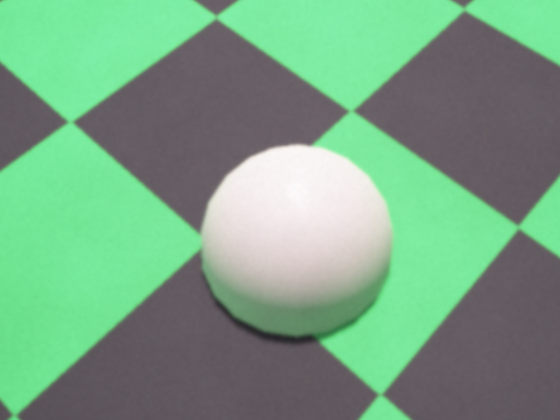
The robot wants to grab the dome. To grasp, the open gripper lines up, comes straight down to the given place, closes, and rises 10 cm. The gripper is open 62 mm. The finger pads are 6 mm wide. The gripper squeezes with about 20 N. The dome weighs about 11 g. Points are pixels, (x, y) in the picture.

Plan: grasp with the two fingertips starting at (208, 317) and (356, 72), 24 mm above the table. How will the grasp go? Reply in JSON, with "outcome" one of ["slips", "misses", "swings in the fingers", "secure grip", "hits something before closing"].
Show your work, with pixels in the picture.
Way in: clear.
Between the pads: nothing. They close 3 mm short of it.
Answer: {"outcome": "misses"}
